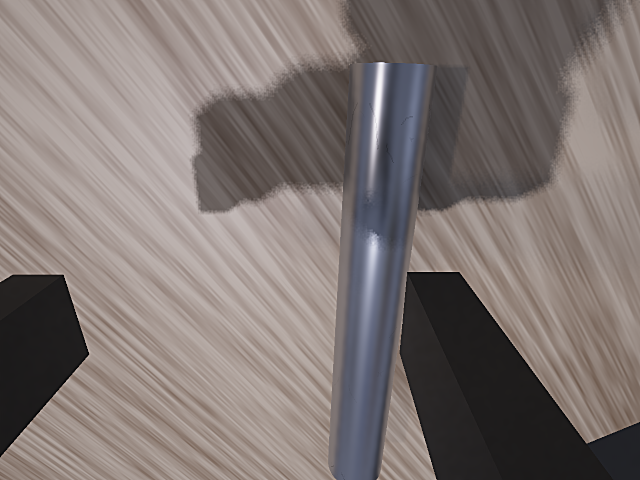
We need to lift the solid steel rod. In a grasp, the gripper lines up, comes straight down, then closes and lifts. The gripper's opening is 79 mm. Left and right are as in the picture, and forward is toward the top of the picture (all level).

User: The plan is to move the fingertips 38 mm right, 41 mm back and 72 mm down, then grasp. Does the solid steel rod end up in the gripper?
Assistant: Yes
